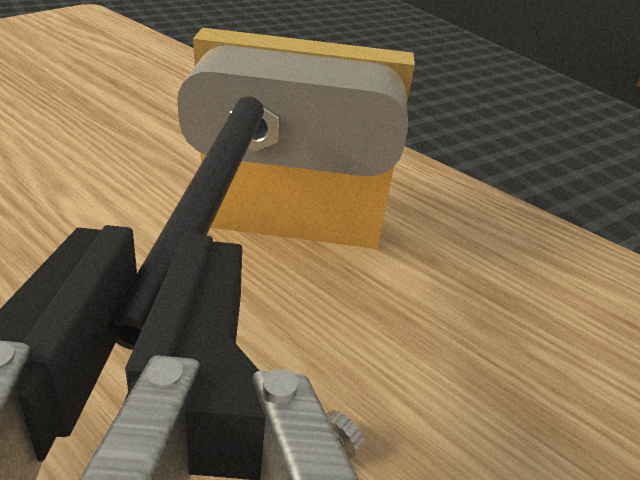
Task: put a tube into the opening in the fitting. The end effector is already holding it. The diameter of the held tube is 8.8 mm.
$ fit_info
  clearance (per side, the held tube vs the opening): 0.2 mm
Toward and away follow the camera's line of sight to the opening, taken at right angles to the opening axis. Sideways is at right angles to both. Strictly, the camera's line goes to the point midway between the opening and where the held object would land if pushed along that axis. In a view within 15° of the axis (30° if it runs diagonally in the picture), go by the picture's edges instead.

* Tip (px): [249, 109]
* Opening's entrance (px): [254, 128]
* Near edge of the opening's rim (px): [259, 117]
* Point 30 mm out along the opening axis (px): [234, 175]
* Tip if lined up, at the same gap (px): [248, 143]
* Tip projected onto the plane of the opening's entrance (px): [256, 95]
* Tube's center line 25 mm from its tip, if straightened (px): [231, 150]
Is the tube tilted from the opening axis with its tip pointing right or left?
Right
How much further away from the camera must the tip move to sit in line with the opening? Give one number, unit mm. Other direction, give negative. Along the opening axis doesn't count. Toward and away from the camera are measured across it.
11.2
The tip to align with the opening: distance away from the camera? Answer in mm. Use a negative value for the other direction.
11.2
